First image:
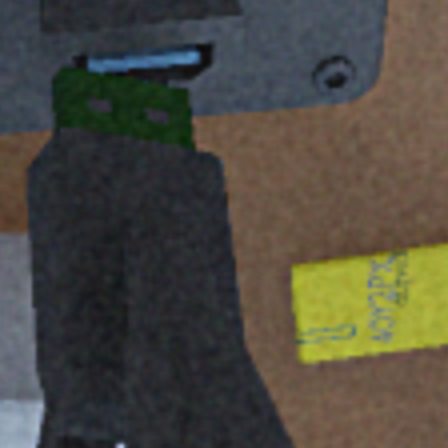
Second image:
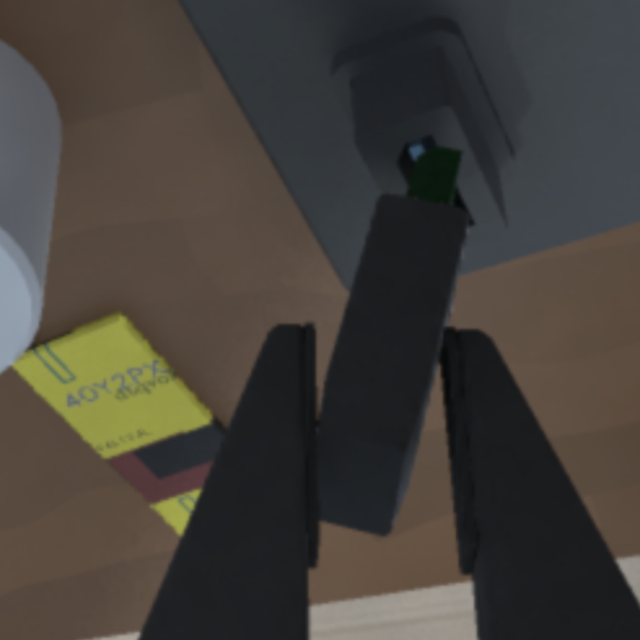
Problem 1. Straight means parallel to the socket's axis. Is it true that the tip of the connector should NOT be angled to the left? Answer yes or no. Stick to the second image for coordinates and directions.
no
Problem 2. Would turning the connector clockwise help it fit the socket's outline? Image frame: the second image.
No.
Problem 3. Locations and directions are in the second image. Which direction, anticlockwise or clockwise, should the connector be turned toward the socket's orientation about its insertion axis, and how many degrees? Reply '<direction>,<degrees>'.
anticlockwise,26
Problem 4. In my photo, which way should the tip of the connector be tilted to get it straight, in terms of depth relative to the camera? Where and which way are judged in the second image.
Away from the camera
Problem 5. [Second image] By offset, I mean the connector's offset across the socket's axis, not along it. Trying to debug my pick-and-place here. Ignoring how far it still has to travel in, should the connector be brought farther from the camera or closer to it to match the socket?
Farther
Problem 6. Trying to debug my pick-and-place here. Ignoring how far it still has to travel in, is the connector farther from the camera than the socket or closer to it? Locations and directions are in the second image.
Closer
